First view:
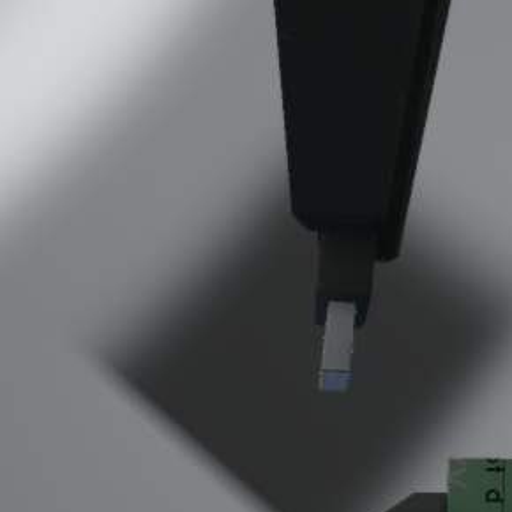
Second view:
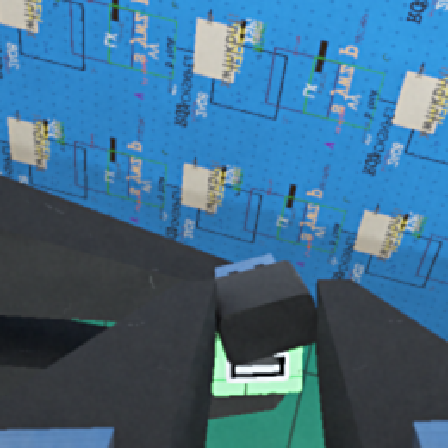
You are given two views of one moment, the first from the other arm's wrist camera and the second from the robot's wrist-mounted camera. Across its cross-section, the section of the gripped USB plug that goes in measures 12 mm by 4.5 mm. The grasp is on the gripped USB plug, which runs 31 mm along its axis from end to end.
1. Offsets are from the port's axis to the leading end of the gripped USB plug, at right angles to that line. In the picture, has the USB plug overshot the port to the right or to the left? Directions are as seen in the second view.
It has overshot to the left.
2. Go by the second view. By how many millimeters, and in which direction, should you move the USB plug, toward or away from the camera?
25.7 mm away from the camera
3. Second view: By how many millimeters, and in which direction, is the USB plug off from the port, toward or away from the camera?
25.7 mm toward the camera
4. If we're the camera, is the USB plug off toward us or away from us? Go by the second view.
toward us
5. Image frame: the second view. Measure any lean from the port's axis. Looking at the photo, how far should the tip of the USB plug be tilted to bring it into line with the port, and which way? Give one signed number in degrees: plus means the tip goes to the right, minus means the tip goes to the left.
6°
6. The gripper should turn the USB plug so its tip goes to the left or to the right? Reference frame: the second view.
So the tip goes to the right.
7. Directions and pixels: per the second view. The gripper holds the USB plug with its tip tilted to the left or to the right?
The tip is tilted to the left.
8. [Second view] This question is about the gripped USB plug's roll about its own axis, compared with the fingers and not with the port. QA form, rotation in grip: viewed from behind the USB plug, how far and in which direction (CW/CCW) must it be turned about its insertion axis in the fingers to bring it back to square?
12° CW
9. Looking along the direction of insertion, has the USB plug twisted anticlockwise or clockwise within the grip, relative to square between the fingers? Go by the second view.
anticlockwise
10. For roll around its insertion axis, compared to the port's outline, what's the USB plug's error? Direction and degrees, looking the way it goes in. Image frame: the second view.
Counterclockwise 12°
